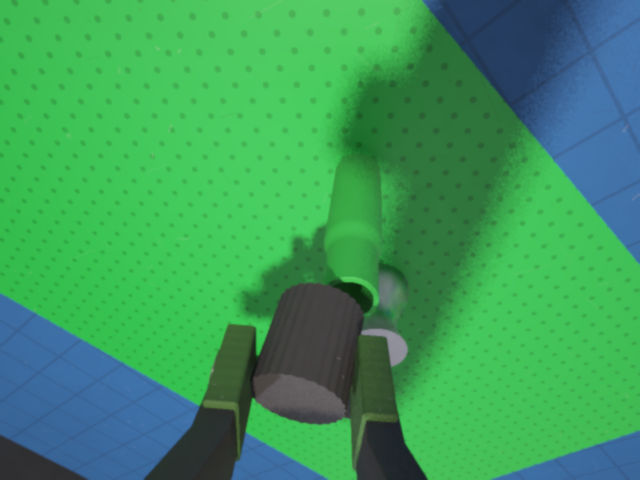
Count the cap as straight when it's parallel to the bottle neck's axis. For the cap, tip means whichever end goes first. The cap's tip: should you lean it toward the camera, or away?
away
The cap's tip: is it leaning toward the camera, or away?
toward
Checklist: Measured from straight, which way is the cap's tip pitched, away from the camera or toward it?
The tip is pitched 9° toward the camera.
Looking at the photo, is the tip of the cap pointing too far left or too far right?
It's pointing too far right.
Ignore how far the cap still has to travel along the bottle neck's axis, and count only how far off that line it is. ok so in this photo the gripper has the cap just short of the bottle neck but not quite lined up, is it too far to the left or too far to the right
too far to the left
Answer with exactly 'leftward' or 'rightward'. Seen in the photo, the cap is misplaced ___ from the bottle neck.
leftward
